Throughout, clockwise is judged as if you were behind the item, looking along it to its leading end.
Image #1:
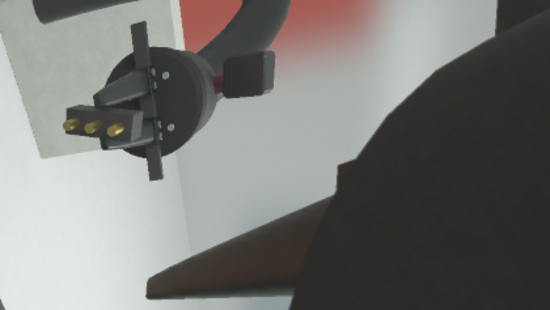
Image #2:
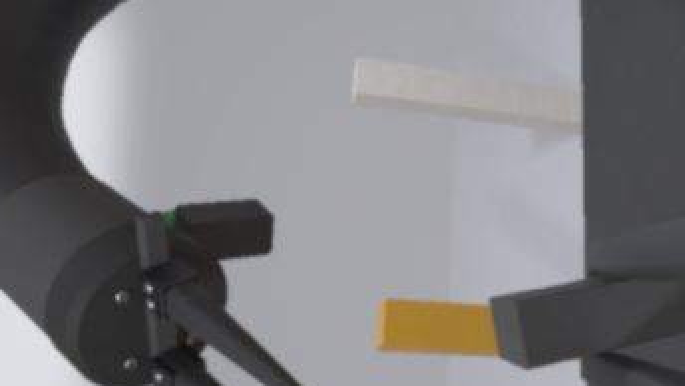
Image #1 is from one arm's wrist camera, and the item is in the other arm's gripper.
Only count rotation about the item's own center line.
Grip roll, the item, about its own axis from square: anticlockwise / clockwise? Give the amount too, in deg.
Anticlockwise, 15 deg
